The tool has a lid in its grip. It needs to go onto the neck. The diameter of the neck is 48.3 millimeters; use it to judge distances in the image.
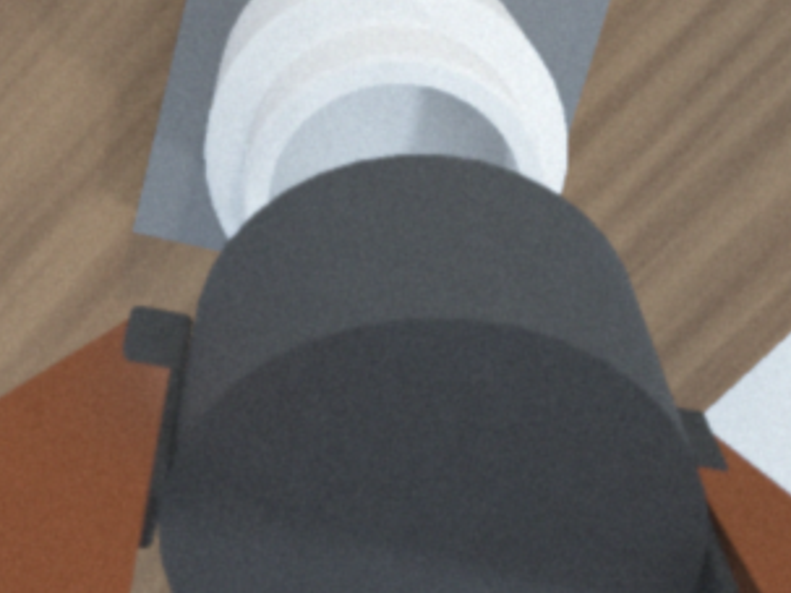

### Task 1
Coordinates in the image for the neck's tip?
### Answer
[396, 206]
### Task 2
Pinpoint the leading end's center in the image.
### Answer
[415, 347]
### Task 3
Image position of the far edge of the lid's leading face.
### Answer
[450, 514]
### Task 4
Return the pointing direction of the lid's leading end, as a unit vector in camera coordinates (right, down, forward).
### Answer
[0.02, -0.38, 0.92]
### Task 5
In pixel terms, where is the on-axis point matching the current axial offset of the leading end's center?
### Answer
[423, 342]
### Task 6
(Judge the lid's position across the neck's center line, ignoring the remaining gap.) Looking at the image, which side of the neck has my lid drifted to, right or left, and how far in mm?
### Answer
Left, 1 mm
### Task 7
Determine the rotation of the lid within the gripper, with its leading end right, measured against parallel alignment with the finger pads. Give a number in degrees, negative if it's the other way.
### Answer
1
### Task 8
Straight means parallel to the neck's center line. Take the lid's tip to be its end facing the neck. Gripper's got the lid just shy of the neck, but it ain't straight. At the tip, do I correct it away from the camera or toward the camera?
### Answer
Away
